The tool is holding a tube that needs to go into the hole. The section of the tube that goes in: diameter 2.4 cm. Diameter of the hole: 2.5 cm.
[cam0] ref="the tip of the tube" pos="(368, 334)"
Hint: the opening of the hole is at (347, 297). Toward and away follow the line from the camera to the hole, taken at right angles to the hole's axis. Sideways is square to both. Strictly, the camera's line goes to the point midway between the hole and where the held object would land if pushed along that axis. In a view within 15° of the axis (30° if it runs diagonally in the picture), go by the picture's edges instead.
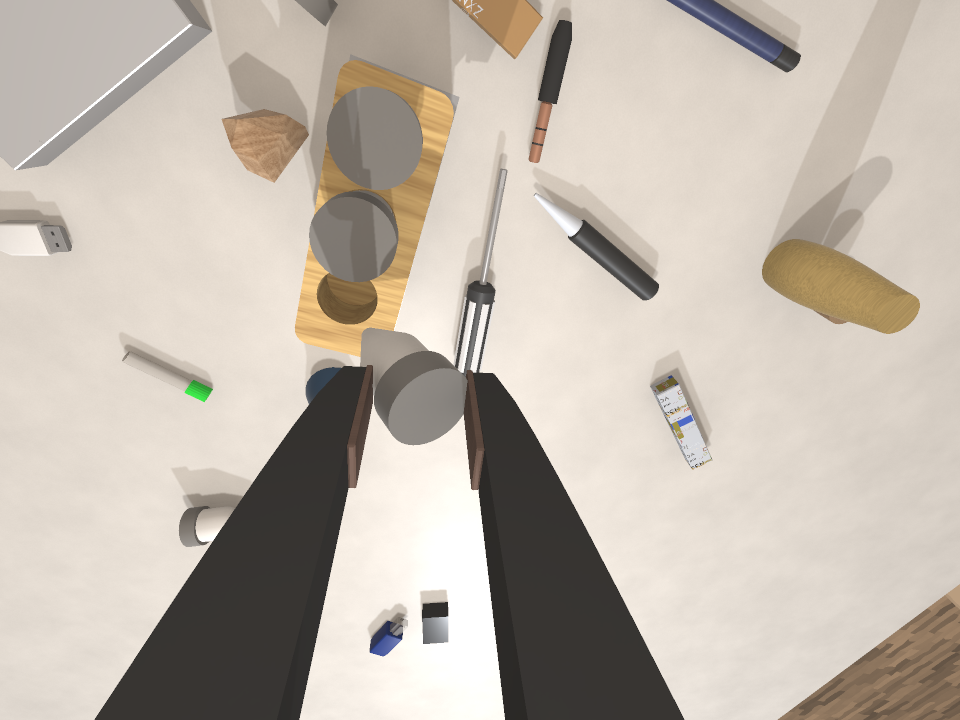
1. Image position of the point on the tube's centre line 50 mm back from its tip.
(431, 407)

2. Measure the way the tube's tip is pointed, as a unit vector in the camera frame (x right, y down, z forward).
[-0.55, -0.49, 0.67]

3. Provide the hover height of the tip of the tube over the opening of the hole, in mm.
23 mm

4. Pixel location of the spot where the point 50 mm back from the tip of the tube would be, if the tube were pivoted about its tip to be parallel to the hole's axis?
(348, 409)

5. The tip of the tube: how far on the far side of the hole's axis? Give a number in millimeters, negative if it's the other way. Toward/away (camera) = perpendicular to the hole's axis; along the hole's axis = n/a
1

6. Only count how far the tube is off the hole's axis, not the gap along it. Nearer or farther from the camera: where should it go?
nearer

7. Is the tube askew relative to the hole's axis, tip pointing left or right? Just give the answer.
Left

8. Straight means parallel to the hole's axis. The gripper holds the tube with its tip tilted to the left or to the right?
The tip is tilted to the left.

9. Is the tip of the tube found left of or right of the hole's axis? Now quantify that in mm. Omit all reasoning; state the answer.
Right, 13 mm

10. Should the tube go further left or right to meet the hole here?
left

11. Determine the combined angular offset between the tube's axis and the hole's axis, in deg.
29 degrees
